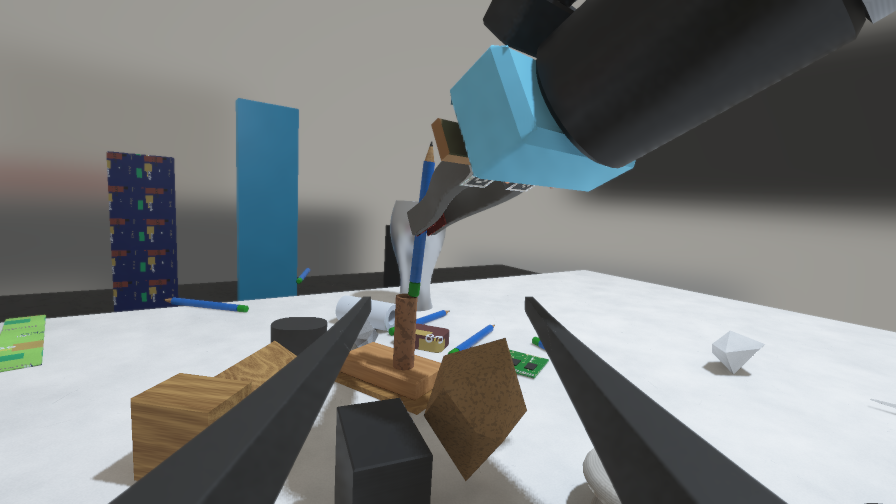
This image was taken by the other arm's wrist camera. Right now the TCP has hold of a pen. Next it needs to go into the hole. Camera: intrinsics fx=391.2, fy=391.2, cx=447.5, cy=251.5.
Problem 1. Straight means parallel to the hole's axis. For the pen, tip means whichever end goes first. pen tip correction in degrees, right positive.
3.8

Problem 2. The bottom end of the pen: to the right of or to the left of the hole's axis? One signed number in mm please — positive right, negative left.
+4

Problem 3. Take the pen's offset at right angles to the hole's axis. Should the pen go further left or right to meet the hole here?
left
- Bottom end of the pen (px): x=413, y=296
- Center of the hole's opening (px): x=406, y=296
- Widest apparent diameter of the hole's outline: 15 px
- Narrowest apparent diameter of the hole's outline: 4 px
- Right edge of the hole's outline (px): x=414, y=296
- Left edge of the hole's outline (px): x=399, y=295
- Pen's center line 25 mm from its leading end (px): x=417, y=259
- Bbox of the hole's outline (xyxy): [399, 294, 414, 298]
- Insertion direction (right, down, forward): [-0.06, 0.99, 0.13]

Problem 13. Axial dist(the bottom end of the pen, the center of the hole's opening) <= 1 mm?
Yes
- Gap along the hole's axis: 0 mm
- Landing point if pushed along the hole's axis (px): x=413, y=296
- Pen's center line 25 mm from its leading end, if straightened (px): x=415, y=259
